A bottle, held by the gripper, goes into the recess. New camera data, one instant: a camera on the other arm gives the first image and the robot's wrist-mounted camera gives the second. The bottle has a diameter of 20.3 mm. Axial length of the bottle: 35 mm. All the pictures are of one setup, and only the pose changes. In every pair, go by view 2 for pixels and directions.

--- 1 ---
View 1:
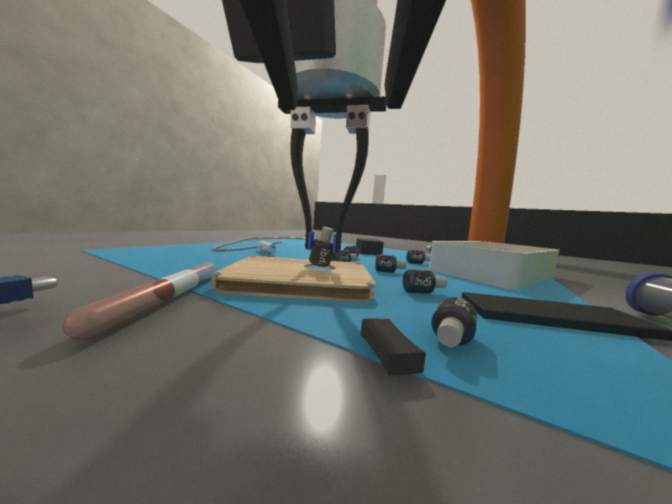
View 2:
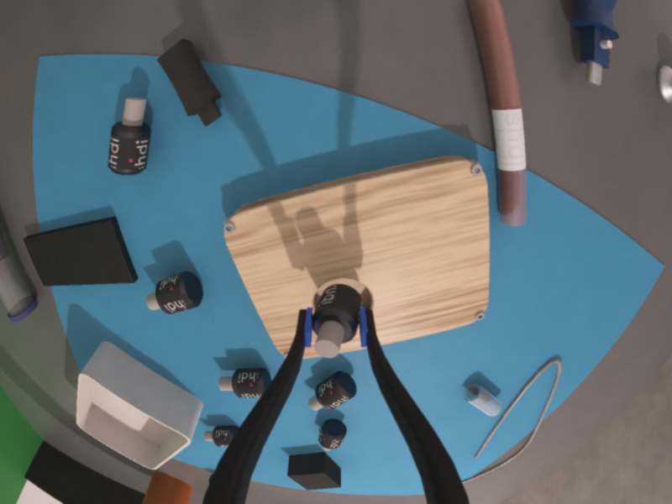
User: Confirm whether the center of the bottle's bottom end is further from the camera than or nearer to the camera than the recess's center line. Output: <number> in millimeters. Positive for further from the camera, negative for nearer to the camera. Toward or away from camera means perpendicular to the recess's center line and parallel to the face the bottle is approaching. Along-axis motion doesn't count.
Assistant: -5.6
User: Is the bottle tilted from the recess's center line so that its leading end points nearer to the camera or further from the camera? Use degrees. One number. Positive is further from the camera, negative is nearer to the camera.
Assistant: 0.9

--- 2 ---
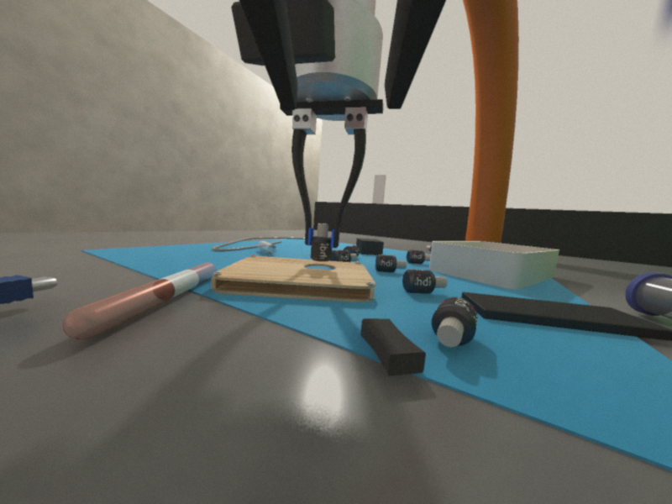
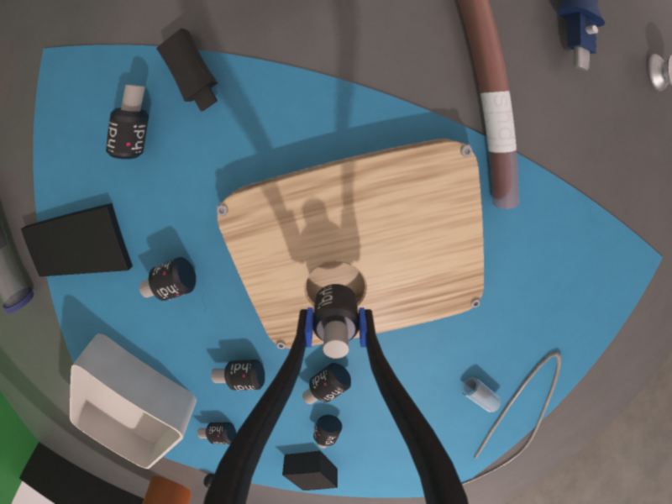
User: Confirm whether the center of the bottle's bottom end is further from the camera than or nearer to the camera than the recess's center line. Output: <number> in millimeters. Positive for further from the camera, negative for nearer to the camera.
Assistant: 2.0
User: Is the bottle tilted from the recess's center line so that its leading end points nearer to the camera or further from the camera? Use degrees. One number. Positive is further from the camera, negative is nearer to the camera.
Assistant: -0.2

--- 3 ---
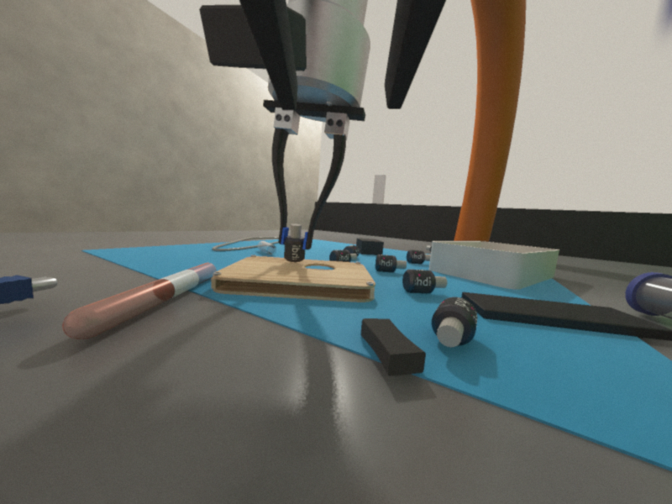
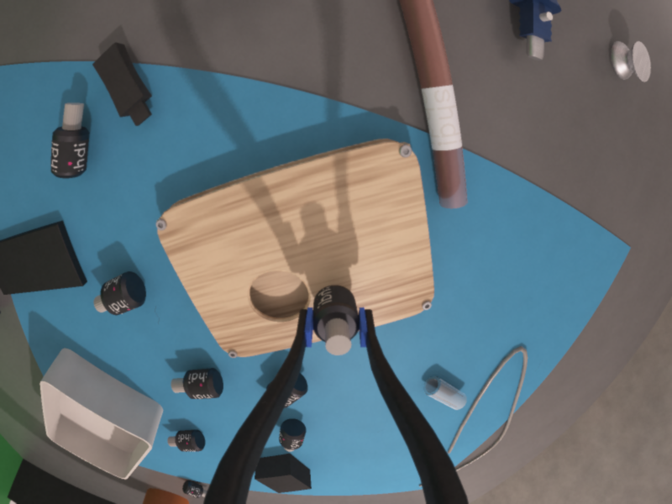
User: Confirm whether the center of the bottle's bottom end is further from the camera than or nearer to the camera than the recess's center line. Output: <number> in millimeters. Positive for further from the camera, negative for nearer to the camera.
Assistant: 0.7
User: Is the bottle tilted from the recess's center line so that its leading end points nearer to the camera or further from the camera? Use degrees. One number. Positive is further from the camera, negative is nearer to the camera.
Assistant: 6.6
